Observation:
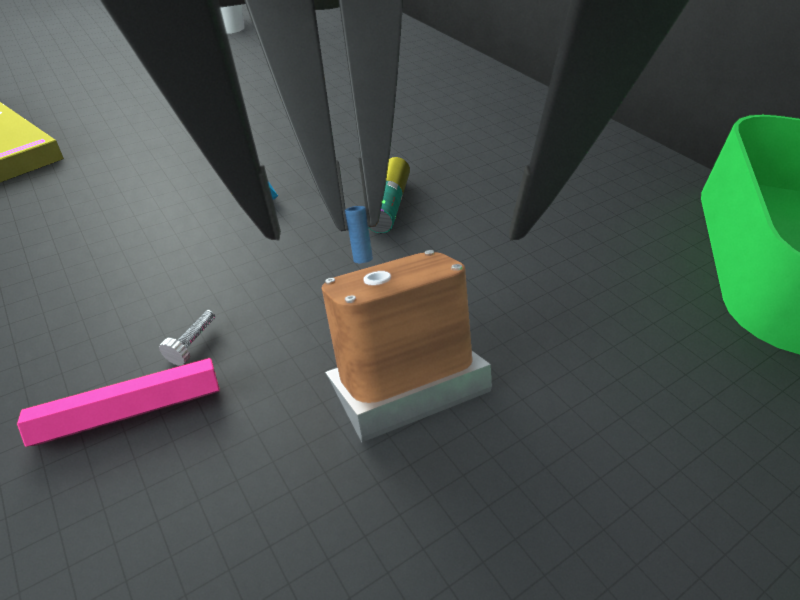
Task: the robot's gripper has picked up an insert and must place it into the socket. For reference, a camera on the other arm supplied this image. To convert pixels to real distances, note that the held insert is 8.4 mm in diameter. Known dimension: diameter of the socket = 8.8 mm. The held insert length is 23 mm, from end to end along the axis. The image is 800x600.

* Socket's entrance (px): [377, 276]
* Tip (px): [363, 259]
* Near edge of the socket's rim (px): [377, 279]
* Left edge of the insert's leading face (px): [353, 261]
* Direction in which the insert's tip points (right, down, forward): [0.13, 0.90, 0.42]
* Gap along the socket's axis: 8.0 mm
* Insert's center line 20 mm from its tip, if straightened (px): [356, 214]
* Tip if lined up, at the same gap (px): [374, 258]

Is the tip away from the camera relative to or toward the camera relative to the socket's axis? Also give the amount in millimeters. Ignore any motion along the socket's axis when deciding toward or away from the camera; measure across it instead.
Away, 1.2 mm
